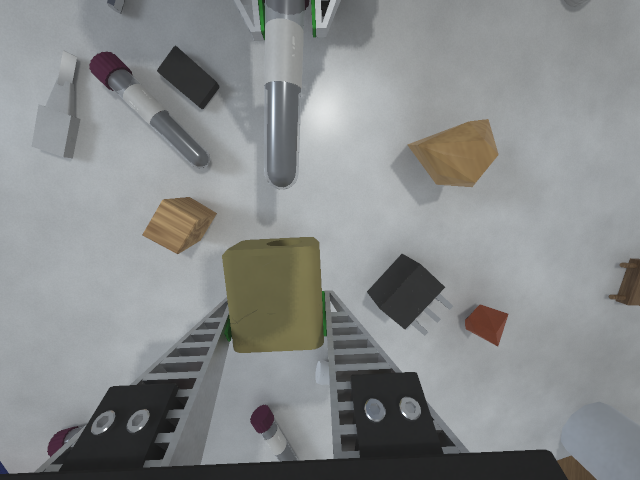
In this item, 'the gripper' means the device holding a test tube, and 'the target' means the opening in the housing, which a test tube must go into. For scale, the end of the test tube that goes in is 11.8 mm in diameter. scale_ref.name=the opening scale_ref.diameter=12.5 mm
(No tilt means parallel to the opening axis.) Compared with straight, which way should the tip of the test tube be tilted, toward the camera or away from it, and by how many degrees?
Toward the camera, 4°

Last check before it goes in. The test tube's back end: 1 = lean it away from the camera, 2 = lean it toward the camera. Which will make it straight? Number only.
1

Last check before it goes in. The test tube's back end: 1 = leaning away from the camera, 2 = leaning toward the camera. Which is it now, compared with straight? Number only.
2

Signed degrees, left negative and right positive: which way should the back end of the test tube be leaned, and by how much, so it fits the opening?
-6°

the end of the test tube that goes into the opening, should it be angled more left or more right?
right
